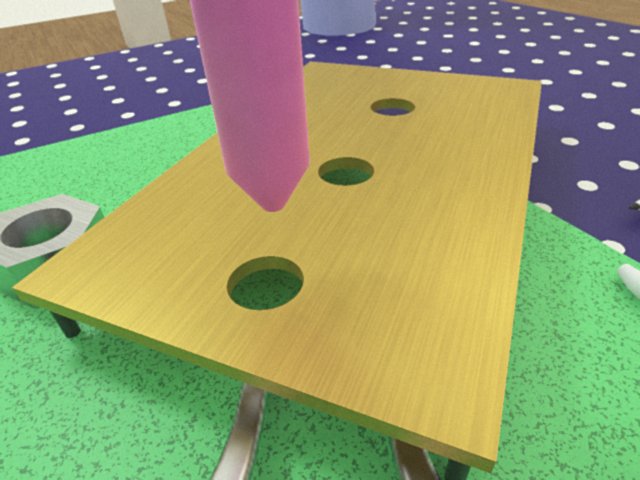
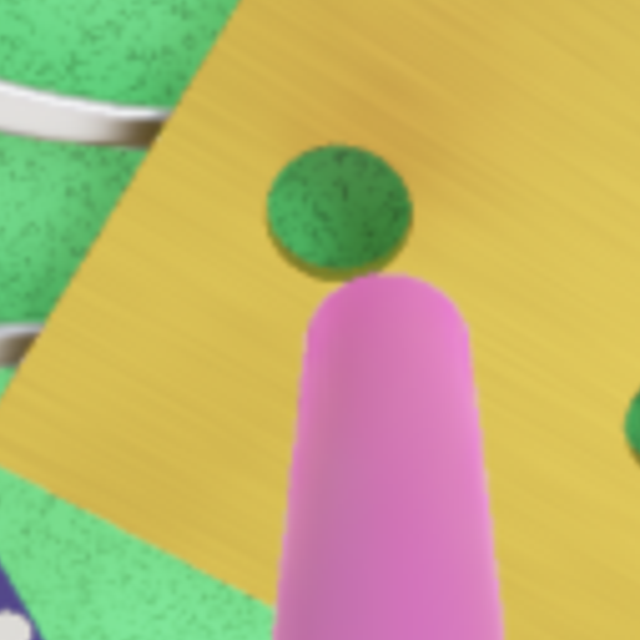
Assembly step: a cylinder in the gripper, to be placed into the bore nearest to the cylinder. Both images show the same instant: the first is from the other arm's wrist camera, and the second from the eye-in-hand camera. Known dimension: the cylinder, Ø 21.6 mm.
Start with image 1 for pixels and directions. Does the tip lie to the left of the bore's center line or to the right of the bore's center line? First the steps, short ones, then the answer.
Tip at (273, 205), bore at (265, 281)
Gap along the axis ≈ 21.0 mm
Pushed straight in, it lands at (281, 262)
Its miss has a component of 18.9 px to the right
Scale that way ≈ 3.39 px/mm
Offset = 18.9 / 3.39 = 5.6 mm
Answer: Right
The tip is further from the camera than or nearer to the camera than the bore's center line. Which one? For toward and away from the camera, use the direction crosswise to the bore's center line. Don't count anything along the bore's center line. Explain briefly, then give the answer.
Image 1: tip at (273, 205), bore at (265, 281)
Image 2: tip at (387, 307), bore at (338, 215)
Let g be the gap along the axis, d the offset away from image 1's camera, and s the offset to the right in image 1
s ≈ 5.6 mm
In image 1 it looks 20.0 mm out along the axis: 0.73 g + 0.68 d - 0.02 s = 20.0
In image 2 it looks 7.6 mm across the axis (right is positive): 0.99 d + 0.11 s = 7.6
Solving: g = 21.0 mm, d = 7.1 mm
Answer: Further
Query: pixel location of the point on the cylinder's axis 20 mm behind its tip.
(264, 137)
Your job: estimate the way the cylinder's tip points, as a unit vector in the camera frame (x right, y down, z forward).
[0.05, 0.78, 0.63]
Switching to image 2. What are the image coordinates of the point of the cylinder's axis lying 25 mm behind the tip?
(387, 393)
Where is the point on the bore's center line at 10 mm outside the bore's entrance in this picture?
(336, 240)
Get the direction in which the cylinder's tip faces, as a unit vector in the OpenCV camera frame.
[0.01, -0.41, 0.91]
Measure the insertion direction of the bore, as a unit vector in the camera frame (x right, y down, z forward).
[0.01, -0.41, 0.91]
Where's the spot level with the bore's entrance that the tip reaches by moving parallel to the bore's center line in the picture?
(386, 248)
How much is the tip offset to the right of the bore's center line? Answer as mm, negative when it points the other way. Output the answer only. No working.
+7.4
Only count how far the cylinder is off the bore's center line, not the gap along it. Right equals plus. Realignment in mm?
-7.4 mm
